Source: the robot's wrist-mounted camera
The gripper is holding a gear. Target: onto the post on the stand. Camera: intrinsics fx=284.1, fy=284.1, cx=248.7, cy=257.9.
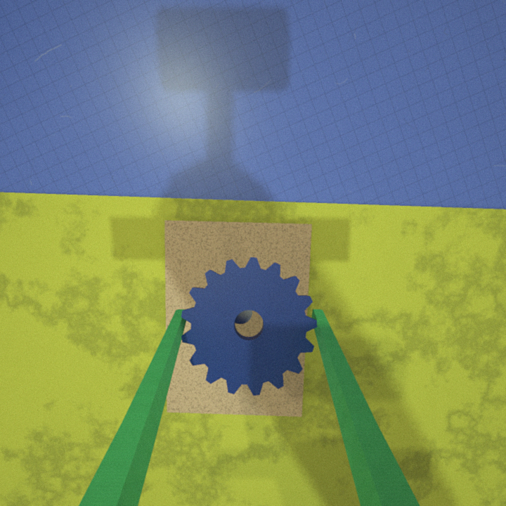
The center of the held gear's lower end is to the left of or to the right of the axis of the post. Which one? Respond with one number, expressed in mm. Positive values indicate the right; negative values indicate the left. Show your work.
Leading end at (248, 322), post at (240, 312)
Gap along the axis ≈ 6.7 mm
Pushed straight on, it lands at (249, 317)
Its miss has a component of 9.4 px to the right
Scale that way ≈ 2.2 px/mm
Offset = 9.4 / 2.2 = 4.3 mm
=> 4.3

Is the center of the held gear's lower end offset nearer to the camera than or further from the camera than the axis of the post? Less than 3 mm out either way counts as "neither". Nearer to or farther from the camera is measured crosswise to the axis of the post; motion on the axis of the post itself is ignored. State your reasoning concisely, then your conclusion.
Leading end at (248, 322), post at (240, 312)
Gap along the axis ≈ 6.7 mm
Pushed straight on, it lands at (249, 317)
Its miss has a component of 4.2 px further from the camera
Scale that way ≈ 2.12 px/mm
Offset = 4.2 / 2.12 = 2.0 mm
=> neither

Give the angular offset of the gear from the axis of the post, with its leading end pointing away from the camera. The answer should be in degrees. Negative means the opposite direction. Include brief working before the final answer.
Leading end at (248, 322)
10 mm back along its center line: (248, 326)
If it were straight, that would be at (248, 331)
The difference has a component of 4.9 px nearer to the camera
At about 2.42 px/mm, that's 4.9 / 2.42 = 2.0 mm
Its tail end leans asin(2.0 / 10) = 12° that way, so its leading end points further from the camera
=> 12

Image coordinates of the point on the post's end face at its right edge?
(252, 313)

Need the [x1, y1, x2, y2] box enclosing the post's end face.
[227, 300, 252, 324]

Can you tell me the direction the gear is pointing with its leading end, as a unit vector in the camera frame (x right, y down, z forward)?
[0.00, 0.08, 1.00]
